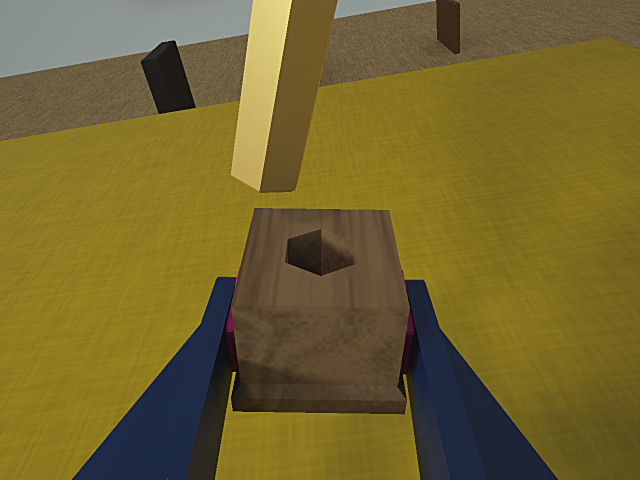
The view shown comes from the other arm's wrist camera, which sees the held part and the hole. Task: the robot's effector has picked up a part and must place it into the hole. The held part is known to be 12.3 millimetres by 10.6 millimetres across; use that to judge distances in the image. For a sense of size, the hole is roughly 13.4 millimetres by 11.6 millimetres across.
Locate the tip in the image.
[265, 178]
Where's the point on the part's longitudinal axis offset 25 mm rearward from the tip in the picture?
[293, 20]
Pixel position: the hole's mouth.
[321, 250]
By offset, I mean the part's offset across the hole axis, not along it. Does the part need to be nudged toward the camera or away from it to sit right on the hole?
Toward it
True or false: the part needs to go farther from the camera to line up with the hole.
False
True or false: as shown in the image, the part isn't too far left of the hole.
False
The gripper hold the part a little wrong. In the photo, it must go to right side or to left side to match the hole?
Right side
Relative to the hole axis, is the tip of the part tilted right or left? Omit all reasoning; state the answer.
Left
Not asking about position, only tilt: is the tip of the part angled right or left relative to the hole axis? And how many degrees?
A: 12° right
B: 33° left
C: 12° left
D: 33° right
C
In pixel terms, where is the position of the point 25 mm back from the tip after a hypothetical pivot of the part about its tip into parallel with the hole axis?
[256, 15]
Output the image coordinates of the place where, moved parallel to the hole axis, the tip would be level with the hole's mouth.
[268, 226]
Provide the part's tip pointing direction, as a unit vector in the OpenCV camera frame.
[-0.22, 0.81, 0.55]
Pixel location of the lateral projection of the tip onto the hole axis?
[321, 201]
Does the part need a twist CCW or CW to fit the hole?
It needs a 5° twist CCW.
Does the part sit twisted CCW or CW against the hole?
It sits twisted 5° CW.
